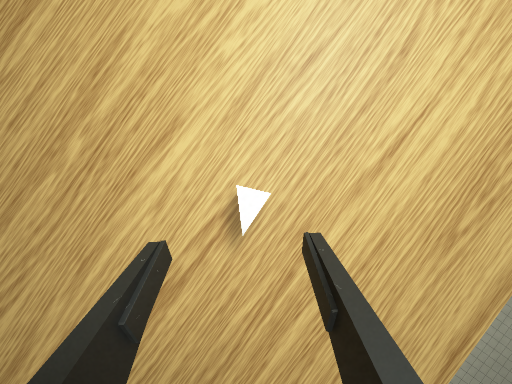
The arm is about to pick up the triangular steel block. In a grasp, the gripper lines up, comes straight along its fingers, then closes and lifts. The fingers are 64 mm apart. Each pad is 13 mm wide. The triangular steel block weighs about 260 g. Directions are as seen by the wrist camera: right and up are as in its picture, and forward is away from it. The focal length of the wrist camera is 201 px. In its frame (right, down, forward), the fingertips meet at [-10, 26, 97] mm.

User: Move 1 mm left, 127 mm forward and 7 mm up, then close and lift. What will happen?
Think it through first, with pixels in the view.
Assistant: Open fingertips: [217, 210] and [275, 207]
Their height above the table: 24 mm
Way in: clear.
The fingers overlap it by 18 mm from their tips.
Width at the pads: 24 mm
Once gripped, the pads press on it about 20° from head-on.
Weight: about 260 g
Center of mass: [250, 203]
The pads can hold that.
Answer: It's held firmly, and lifts cleanly.

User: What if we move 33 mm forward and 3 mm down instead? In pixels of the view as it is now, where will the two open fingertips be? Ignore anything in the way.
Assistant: [191, 239] and [290, 233]

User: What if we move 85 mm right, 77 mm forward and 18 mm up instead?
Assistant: [306, 203] and [380, 199]
